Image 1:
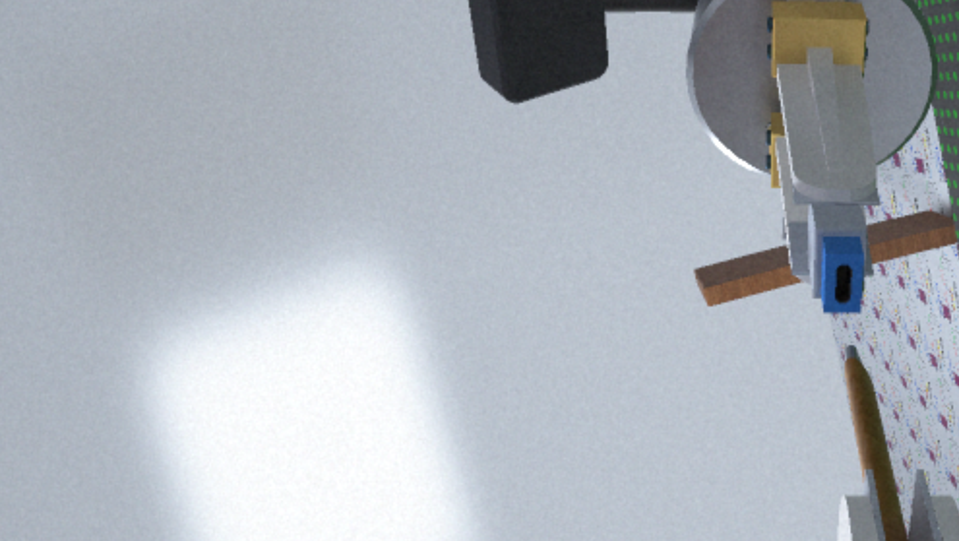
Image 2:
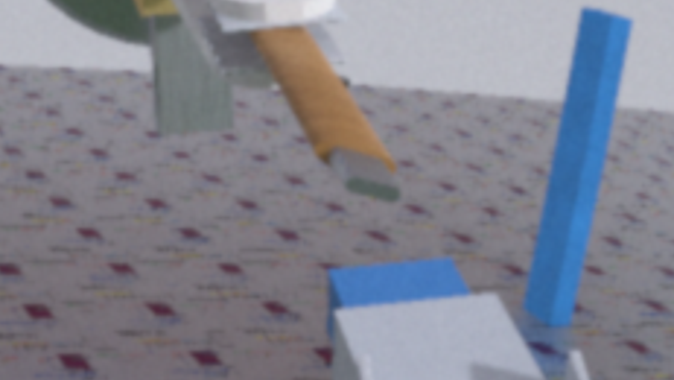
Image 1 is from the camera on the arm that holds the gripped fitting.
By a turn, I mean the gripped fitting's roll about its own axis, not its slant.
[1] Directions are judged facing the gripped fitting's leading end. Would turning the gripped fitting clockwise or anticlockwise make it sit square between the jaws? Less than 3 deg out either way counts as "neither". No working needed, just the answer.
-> anticlockwise

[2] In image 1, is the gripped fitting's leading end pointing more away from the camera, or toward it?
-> away

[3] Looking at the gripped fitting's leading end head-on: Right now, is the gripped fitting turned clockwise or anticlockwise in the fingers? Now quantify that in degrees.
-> clockwise, 22 deg

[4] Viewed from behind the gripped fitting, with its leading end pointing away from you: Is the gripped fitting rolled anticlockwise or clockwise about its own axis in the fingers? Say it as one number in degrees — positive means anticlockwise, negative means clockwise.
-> 22
